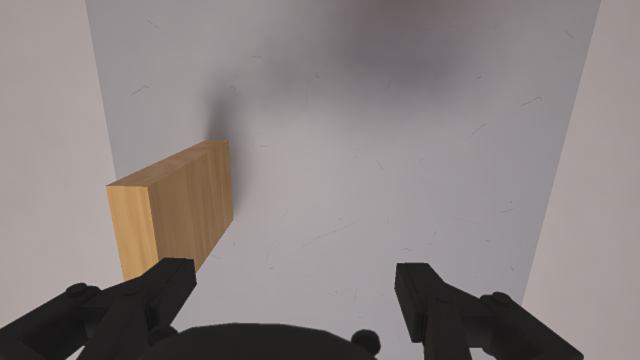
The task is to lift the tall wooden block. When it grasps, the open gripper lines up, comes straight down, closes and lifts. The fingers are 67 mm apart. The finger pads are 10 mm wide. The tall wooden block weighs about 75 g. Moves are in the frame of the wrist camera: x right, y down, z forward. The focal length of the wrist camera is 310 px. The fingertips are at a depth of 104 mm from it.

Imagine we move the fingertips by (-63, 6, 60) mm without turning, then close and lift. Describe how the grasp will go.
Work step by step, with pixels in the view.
Open fingertips: (121, 248) and (247, 251)
Their height above the table: 87 mm
Way in: clear.
The fingers overlap it by 24 mm from their tips.
Width at the pads: 19 mm
Once gripped, the pads press on it head-on.
Weight: about 75 g
Center of mass: (190, 208), 11 mm horizontally from the middle of where it's gripped
The pads can hold that.
Answer: It's held firmly, and lifts cleanly.

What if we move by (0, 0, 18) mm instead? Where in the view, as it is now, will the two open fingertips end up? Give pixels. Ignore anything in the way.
(214, 257) and (383, 261)

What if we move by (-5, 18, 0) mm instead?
(179, 323) and (378, 328)

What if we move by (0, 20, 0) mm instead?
(196, 331) and (395, 335)

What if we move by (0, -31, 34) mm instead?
(227, 179) and (377, 182)
